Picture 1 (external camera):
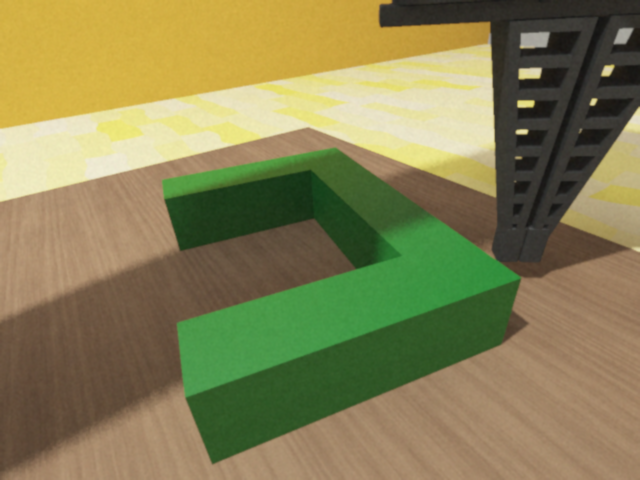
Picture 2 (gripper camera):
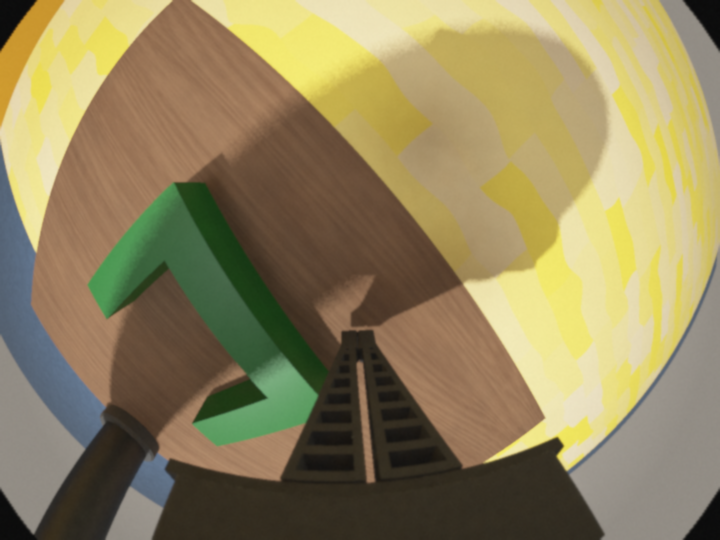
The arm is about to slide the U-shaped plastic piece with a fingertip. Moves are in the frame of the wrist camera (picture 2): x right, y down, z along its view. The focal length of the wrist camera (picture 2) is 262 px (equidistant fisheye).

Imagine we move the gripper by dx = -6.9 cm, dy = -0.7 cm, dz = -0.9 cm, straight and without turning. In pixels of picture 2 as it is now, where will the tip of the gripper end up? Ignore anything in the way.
(242, 325)

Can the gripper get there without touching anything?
No

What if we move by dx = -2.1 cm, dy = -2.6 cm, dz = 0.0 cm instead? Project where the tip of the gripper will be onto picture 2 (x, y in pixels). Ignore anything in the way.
(321, 293)

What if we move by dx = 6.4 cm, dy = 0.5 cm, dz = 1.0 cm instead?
(453, 337)

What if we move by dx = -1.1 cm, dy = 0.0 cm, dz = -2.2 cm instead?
(335, 347)
